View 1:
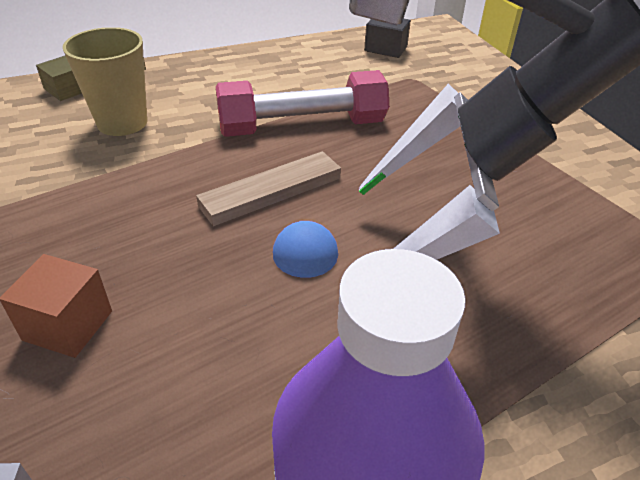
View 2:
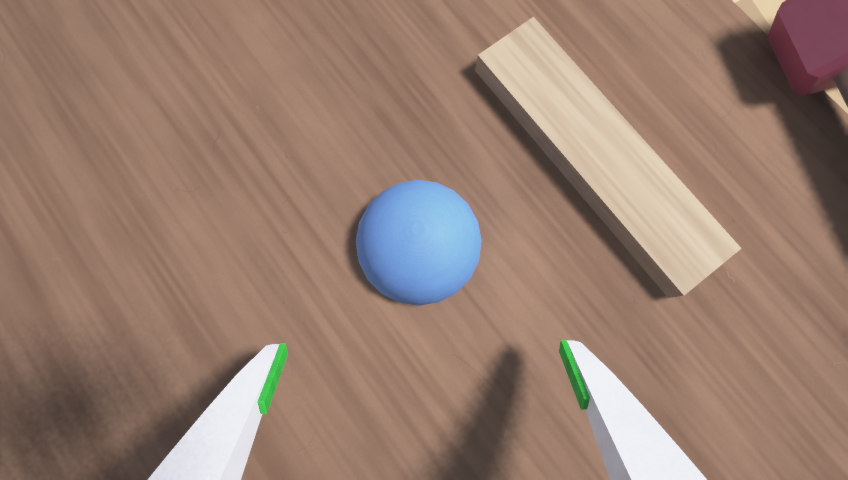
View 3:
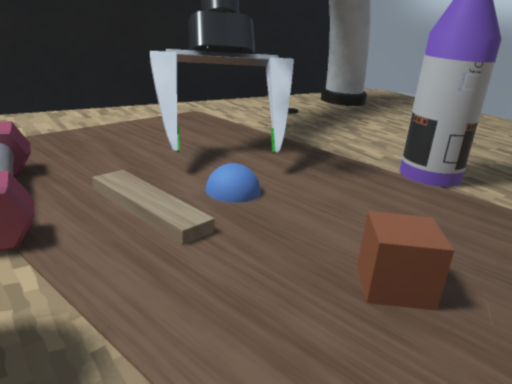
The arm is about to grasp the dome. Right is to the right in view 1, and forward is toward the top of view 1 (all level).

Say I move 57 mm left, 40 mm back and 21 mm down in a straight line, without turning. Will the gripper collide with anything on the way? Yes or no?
Yes
